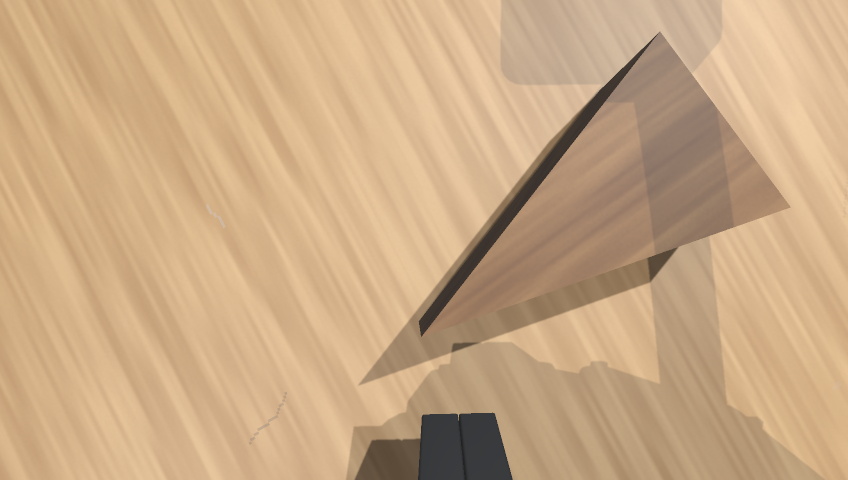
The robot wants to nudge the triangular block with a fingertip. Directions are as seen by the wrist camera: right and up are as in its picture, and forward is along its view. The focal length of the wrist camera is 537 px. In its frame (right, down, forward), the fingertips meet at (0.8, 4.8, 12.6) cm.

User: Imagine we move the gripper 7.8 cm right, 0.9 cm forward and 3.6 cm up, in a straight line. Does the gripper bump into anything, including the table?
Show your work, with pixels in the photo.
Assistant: Path of the gripper's tip: (457, 443) to (763, 286)
Height above the table: 2.5 cm to 1.9 cm
Nothing is in the way.
Answer: No

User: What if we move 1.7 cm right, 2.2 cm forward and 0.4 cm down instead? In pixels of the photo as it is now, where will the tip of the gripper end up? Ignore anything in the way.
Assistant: (514, 428)
